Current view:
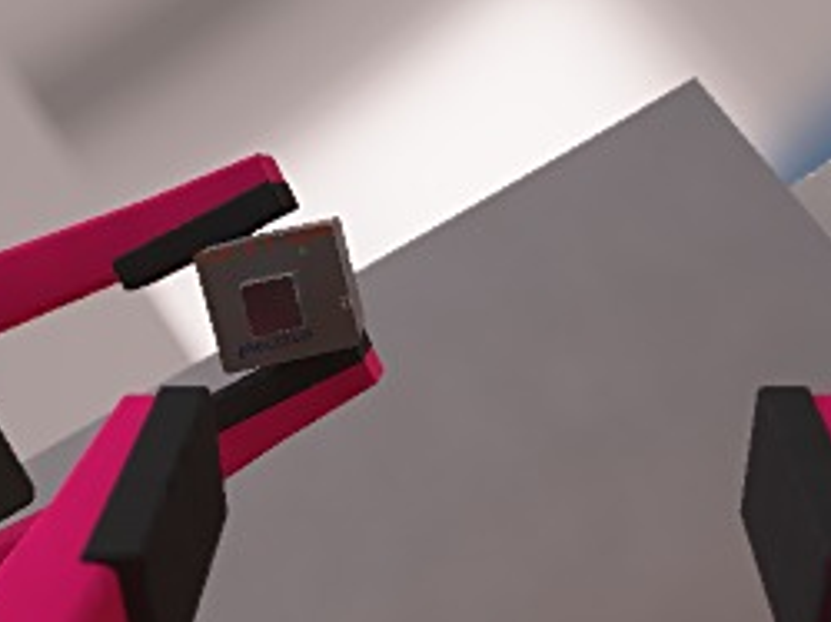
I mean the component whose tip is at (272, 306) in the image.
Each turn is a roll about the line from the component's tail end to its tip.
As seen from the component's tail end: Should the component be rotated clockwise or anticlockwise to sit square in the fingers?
clockwise
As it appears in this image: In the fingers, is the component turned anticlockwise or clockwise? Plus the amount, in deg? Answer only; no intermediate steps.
clockwise, 14°
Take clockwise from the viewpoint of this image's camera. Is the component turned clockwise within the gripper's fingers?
yes
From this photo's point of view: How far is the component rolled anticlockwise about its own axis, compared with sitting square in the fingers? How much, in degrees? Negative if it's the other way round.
-14
